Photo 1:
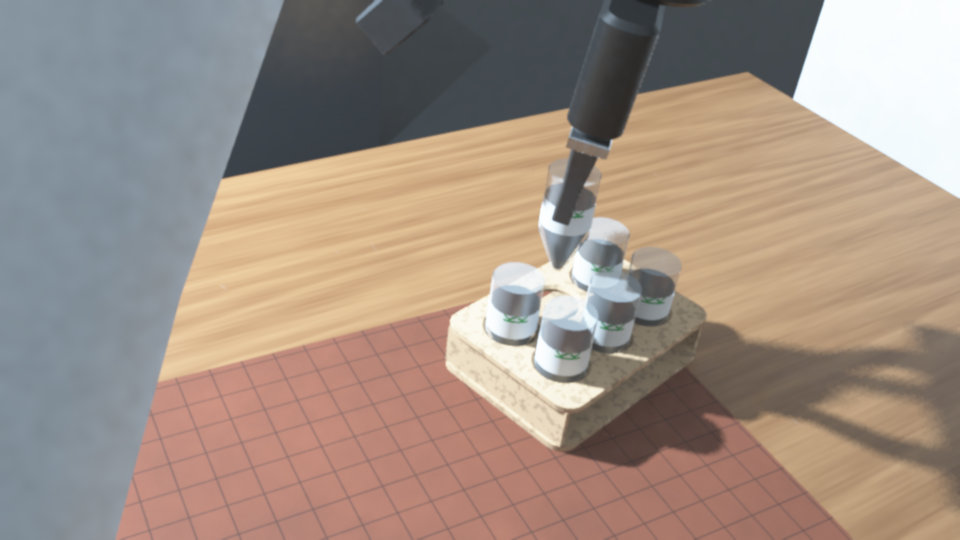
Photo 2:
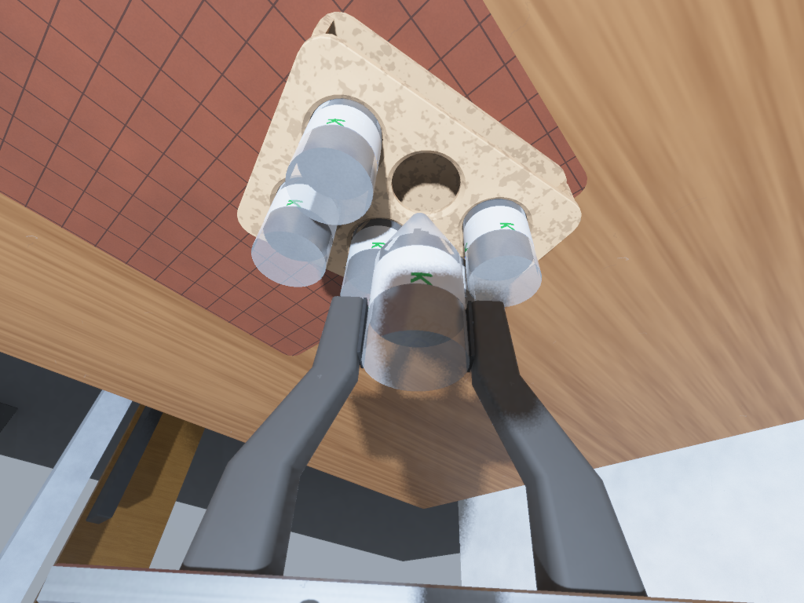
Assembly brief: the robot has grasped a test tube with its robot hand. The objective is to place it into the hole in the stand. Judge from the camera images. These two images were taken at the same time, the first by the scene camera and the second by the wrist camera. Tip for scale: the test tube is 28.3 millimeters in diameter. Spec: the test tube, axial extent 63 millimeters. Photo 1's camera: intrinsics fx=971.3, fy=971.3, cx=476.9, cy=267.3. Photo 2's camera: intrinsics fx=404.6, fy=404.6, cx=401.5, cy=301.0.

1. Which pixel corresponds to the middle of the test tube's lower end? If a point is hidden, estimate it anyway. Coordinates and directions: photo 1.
x=557, y=267
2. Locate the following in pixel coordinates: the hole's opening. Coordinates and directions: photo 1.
x=555, y=301
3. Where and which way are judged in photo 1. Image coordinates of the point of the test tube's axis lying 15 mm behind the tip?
x=561, y=245
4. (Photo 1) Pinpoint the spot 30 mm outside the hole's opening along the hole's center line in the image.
x=562, y=260
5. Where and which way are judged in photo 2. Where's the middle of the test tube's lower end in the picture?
x=419, y=220
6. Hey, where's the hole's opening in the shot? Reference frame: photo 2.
x=425, y=187
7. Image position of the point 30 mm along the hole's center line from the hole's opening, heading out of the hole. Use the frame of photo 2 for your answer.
x=425, y=232
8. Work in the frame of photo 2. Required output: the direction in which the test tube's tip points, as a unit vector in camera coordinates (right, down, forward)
[0.05, -0.73, 0.68]
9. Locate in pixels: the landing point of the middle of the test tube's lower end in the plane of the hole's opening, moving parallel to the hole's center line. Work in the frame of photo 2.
x=420, y=182
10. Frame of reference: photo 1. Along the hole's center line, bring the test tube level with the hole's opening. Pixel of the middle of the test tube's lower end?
x=550, y=302
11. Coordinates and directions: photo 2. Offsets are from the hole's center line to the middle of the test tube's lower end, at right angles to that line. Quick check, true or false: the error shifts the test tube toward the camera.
True
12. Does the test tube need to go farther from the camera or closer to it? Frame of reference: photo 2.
Farther from the camera, by 2.3 mm.
